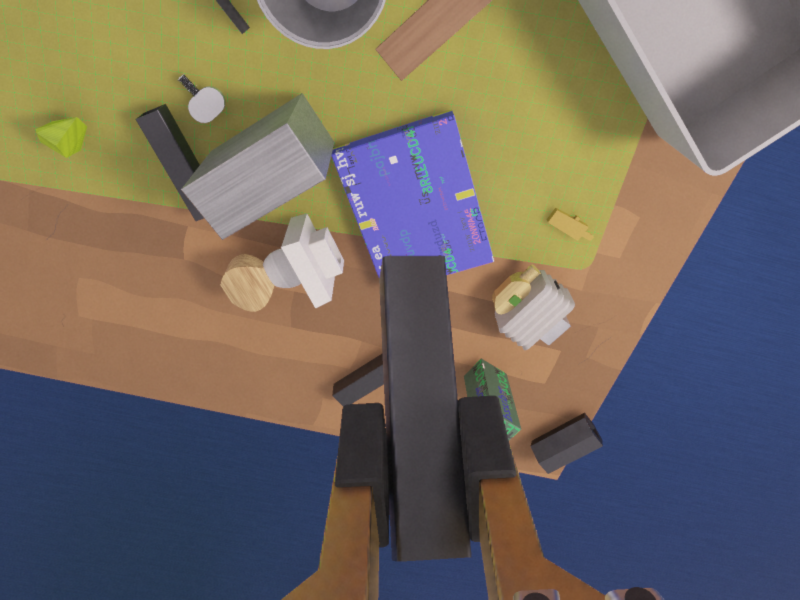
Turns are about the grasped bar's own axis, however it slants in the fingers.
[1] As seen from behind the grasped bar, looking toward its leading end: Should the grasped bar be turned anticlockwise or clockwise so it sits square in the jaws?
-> Anticlockwise
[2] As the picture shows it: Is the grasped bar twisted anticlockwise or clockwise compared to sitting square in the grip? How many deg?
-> Clockwise, 8°
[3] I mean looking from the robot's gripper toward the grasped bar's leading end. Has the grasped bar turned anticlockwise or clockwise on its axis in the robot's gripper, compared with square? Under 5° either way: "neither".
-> Clockwise
